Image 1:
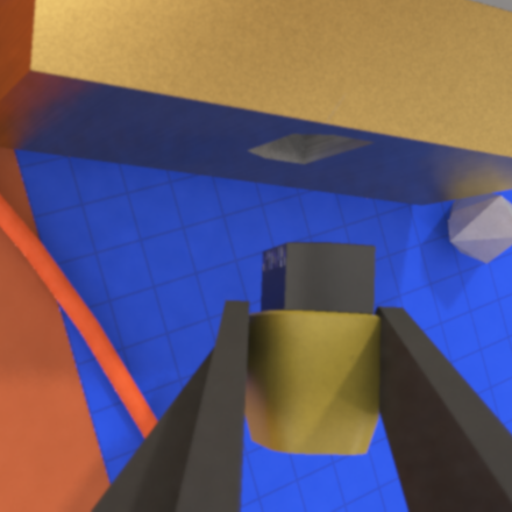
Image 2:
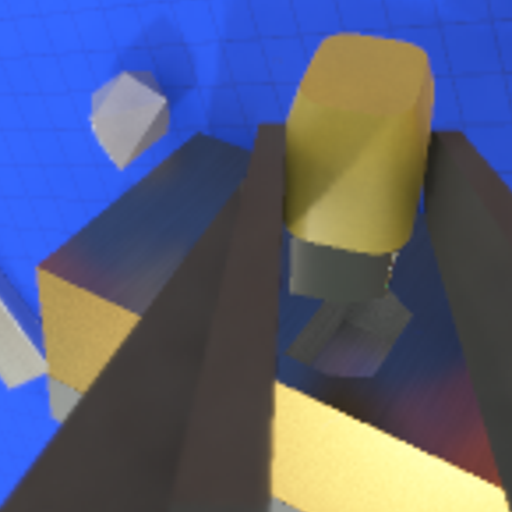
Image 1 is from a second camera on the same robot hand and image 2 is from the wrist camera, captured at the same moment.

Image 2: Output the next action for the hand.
Turn the held plug 15° clockwise, as seen from its tail end. Shift the held plug 1.7 mm right and 3.7 mm away from the camera. Then guide it straight in.
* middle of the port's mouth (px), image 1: x=304, y=148
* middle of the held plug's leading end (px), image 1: x=313, y=248
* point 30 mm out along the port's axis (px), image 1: x=299, y=306
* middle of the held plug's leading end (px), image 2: x=350, y=255
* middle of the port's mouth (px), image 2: x=354, y=327
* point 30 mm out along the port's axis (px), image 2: x=366, y=192
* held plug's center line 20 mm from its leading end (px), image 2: x=358, y=156
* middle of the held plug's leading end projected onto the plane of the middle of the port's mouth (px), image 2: x=343, y=341
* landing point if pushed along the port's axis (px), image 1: x=316, y=144
